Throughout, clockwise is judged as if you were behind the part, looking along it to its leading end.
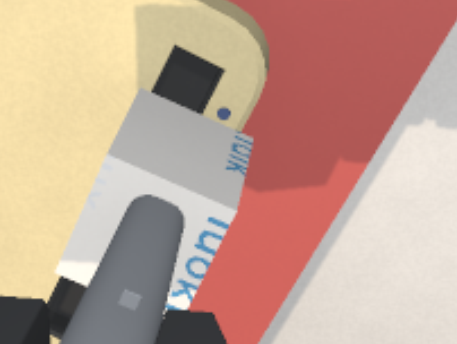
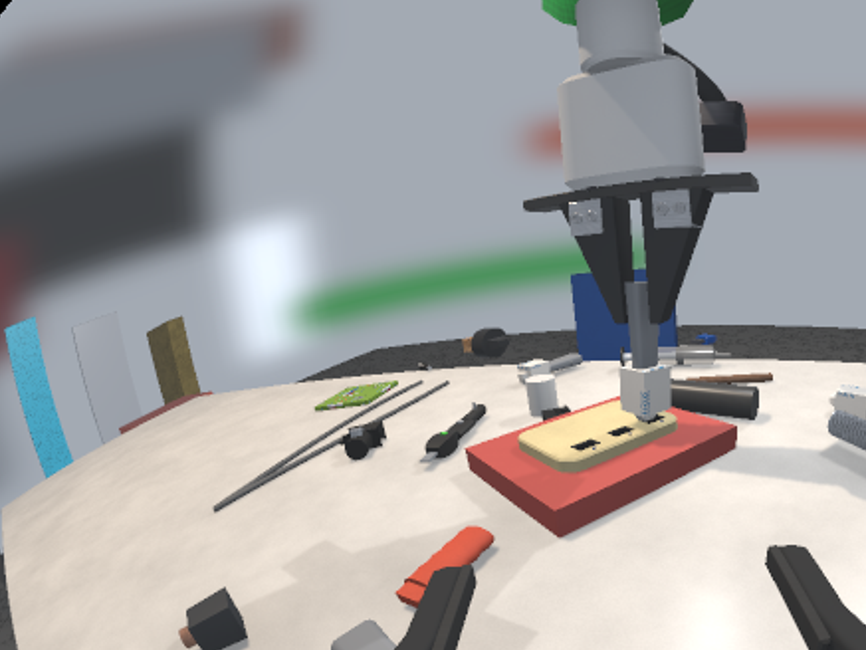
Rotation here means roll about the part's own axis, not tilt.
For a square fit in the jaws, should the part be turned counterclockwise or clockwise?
Counterclockwise
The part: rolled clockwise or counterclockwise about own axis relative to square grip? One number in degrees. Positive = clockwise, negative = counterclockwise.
22
